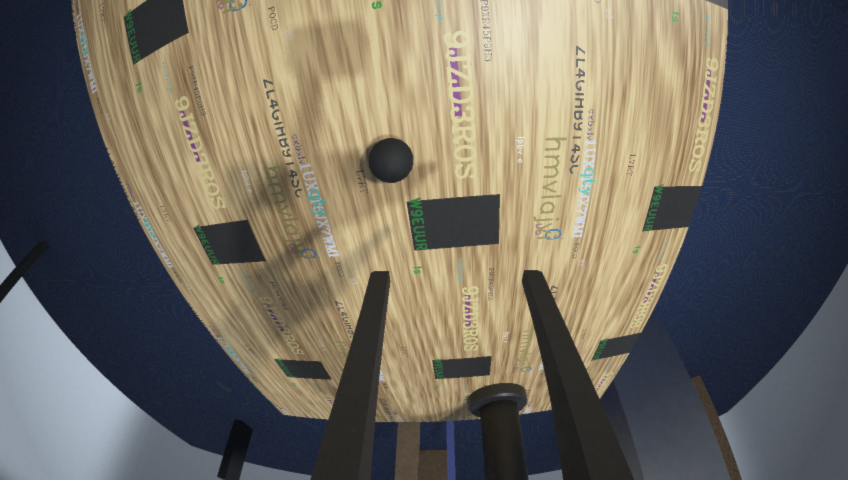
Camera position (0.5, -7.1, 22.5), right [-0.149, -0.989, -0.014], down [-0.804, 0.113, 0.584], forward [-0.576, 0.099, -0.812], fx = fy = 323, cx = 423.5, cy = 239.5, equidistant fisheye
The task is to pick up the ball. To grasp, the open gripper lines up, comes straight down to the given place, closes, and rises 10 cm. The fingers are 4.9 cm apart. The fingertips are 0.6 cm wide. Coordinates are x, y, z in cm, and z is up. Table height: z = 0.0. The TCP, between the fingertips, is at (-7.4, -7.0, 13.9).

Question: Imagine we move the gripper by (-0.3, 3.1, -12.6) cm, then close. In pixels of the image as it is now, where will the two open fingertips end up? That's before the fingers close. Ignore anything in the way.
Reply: (366, 163) and (435, 162)

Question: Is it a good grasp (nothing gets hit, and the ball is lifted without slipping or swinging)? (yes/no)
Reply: yes

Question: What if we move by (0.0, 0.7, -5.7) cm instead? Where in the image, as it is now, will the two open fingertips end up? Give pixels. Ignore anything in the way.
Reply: (388, 201) and (483, 201)

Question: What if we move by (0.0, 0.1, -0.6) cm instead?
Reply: (389, 265) and (517, 265)

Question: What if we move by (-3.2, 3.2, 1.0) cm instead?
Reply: (332, 351) and (446, 355)

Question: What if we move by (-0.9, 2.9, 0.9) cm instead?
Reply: (321, 314) and (450, 317)

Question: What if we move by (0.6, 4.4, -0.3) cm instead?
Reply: (281, 268) and (403, 270)

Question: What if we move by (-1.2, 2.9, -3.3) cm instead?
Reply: (343, 253) and (445, 254)

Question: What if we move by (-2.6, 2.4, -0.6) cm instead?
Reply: (350, 314) and (461, 316)

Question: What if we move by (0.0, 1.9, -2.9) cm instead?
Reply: (355, 236) and (466, 236)
